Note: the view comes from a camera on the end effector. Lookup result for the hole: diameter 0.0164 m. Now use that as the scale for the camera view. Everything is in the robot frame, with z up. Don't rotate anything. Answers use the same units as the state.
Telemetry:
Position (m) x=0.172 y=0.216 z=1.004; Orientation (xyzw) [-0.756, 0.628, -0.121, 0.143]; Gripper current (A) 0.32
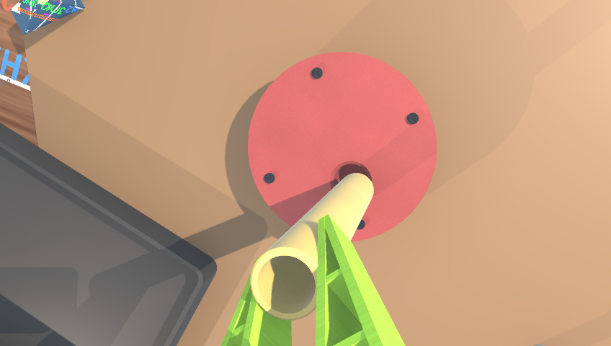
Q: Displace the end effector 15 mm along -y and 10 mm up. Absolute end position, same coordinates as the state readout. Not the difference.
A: x=0.172 y=0.201 z=1.014
